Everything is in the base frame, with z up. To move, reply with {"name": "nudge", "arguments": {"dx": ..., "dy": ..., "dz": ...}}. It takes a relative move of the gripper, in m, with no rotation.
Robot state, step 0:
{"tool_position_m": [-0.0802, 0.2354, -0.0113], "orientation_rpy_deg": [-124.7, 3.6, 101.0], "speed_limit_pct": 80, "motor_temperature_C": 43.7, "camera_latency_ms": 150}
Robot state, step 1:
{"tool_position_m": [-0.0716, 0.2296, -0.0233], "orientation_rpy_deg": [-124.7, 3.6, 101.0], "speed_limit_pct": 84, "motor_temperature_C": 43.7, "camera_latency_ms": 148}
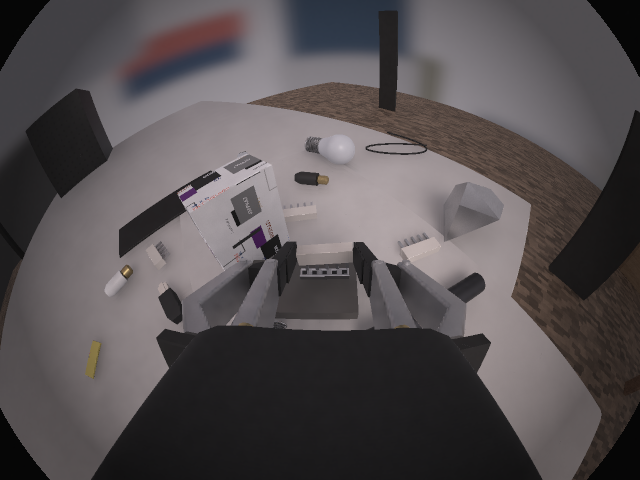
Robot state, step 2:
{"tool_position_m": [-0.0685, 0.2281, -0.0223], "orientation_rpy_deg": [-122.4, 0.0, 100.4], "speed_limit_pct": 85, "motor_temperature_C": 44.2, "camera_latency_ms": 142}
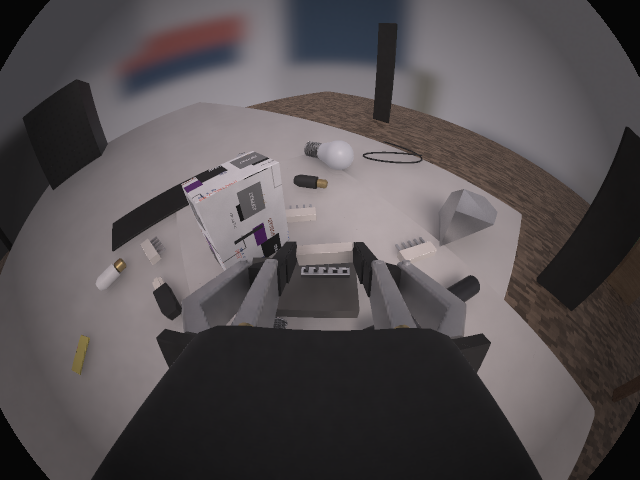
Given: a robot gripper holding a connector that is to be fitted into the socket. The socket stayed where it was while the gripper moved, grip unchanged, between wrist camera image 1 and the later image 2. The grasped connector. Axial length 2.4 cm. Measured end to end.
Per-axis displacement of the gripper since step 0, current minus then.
[0.0117, -0.0073, -0.0110]
